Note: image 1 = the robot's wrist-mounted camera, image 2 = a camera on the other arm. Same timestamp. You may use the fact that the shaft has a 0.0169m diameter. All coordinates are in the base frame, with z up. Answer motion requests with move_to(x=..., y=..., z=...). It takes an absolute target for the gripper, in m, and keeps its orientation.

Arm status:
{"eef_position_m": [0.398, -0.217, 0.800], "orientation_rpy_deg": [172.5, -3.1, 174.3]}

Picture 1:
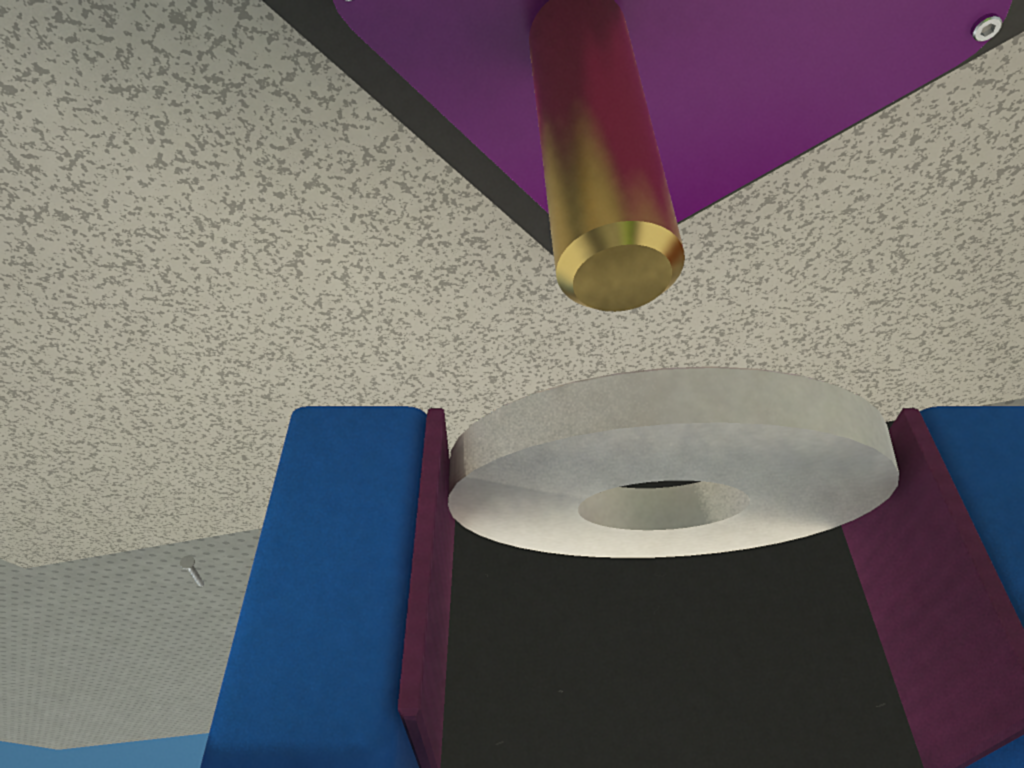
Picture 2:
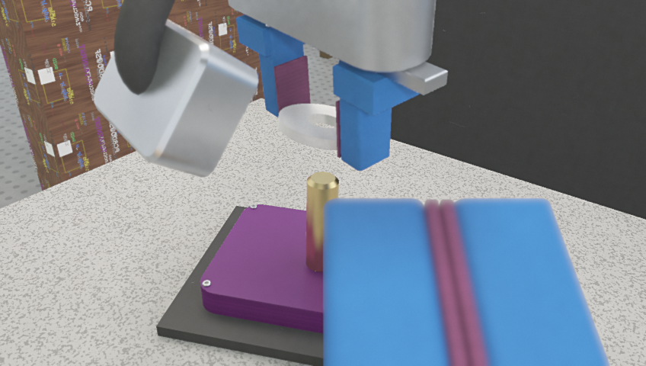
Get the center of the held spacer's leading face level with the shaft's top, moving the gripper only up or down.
move_to(x=0.398, y=-0.217, z=0.773)
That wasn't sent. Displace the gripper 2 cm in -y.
move_to(x=0.398, y=-0.237, z=0.800)
